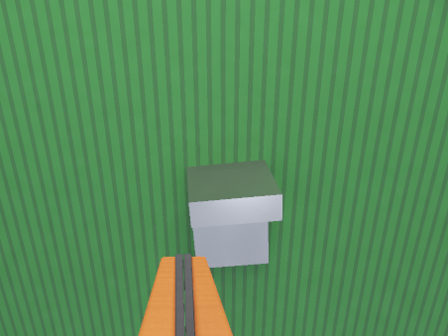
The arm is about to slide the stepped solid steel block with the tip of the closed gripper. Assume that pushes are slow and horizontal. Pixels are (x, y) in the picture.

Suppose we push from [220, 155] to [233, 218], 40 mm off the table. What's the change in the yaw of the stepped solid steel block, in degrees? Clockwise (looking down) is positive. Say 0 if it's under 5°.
0
